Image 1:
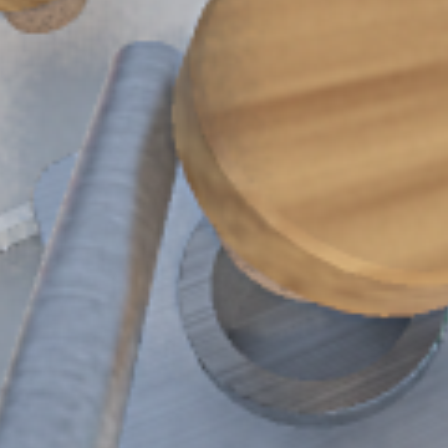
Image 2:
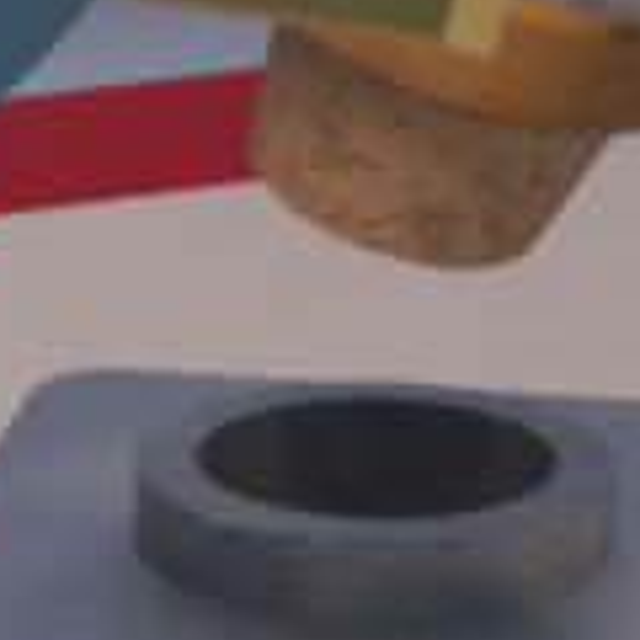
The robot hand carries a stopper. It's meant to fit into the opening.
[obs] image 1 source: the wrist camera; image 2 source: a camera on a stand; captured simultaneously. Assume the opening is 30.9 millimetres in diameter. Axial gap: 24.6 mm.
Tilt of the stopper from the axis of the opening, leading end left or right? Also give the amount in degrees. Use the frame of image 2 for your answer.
left, 18 degrees
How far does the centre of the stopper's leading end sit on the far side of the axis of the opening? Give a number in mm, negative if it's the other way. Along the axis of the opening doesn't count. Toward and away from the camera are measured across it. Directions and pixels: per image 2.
0
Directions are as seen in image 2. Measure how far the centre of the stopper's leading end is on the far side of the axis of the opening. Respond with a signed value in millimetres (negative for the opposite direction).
0
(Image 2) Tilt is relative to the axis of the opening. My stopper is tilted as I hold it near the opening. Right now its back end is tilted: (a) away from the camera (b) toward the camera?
b
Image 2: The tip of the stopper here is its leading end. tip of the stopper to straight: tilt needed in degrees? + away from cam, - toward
-11°
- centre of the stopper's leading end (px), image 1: (307, 206)
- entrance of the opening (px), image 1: (314, 281)
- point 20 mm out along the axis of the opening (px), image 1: (308, 223)
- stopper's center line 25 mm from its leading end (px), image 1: (383, 104)
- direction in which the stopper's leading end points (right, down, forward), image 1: [-0.33, 0.56, 0.76]
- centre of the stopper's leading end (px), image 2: (393, 184)
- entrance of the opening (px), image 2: (374, 456)
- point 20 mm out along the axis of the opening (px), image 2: (389, 237)
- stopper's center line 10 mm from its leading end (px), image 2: (438, 83)
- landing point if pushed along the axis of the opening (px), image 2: (375, 456)
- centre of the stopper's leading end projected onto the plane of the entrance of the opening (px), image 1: (314, 280)
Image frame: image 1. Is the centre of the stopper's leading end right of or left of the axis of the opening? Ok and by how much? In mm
0 mm
